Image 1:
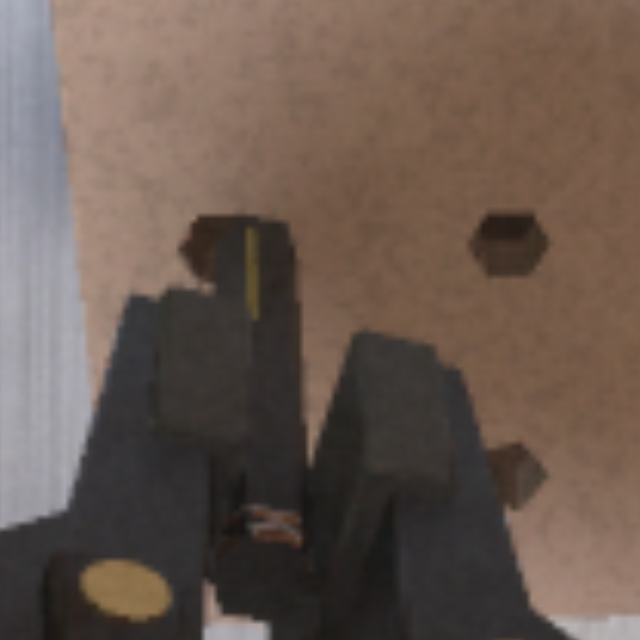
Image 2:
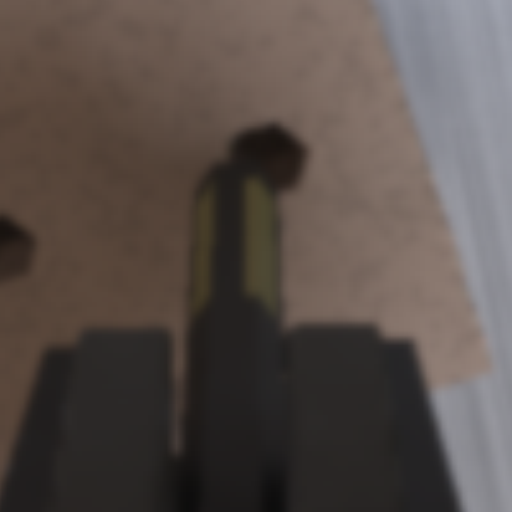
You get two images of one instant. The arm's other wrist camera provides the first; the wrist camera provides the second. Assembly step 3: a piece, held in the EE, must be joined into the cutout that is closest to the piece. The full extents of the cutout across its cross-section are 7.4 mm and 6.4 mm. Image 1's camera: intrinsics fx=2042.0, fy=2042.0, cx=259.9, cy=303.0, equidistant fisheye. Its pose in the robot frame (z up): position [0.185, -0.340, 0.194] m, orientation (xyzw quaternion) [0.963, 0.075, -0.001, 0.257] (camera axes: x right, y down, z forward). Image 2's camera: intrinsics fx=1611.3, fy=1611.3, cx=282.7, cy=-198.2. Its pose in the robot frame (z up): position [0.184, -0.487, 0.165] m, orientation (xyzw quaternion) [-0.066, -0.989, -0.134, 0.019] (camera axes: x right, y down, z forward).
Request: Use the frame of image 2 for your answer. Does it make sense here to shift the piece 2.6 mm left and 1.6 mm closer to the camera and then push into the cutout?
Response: No. That move goes the wrong way. Tilt the piece's tail end 2.2° right and 2.9° closer to the camera, pivoting on its tip. Twist it 17.9° counterclockwise, as seen from its tail end. Move the piece 2.6 mm right and 1.6 mm closer to the camera. Then guide it straight in.
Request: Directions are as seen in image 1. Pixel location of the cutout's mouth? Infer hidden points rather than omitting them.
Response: x=222, y=251
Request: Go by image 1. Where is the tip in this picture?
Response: x=256, y=251
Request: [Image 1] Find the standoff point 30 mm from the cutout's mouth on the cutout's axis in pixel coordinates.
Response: x=198, y=450
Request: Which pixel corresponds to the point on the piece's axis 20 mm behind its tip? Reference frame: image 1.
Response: x=257, y=368
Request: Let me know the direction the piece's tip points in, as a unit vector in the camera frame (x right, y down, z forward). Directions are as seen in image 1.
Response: [-0.01, -0.46, 0.89]
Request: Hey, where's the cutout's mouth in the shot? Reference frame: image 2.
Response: x=266, y=162
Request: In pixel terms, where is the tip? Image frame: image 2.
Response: x=236, y=192
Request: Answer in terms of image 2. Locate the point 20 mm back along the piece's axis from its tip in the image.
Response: x=234, y=345
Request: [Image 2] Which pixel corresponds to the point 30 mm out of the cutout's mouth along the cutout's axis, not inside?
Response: x=286, y=379
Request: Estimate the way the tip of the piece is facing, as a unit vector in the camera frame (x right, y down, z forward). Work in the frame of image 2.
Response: [-0.02, -0.31, 0.95]
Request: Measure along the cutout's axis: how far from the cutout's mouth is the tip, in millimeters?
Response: 1.8 mm
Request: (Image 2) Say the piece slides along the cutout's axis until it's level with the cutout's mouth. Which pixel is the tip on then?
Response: x=236, y=182
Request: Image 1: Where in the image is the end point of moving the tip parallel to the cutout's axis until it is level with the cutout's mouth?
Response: x=257, y=241
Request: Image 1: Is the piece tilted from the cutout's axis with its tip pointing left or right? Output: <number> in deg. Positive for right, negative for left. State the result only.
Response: -2.5
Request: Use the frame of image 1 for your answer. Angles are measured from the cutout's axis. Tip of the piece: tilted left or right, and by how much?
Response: Left by 2.5°
